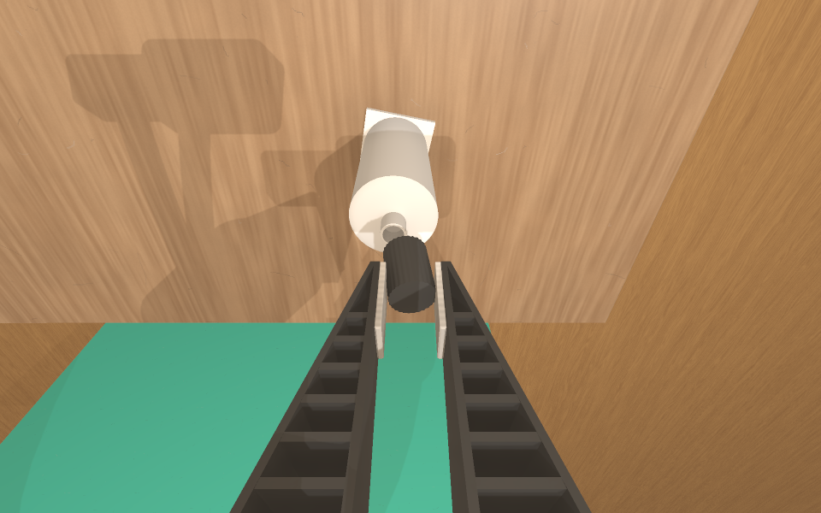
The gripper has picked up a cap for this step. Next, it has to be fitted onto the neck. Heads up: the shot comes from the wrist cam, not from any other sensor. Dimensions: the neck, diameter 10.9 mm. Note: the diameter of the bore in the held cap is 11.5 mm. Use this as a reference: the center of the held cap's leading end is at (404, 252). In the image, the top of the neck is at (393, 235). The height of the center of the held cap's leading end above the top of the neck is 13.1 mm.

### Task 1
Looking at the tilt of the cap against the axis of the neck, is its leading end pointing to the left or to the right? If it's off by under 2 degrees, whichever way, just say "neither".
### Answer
Left
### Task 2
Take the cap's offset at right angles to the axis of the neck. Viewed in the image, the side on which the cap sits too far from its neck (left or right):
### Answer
Right
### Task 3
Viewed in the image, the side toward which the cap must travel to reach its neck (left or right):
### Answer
Left
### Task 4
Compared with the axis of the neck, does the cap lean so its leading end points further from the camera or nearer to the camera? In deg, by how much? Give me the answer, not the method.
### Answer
Nearer, 8 degrees
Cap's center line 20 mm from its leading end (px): (411, 291)
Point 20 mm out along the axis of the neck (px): (392, 264)
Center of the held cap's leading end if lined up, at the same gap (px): (392, 253)
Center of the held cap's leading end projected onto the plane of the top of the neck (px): (404, 233)
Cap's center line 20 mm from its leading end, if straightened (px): (405, 286)
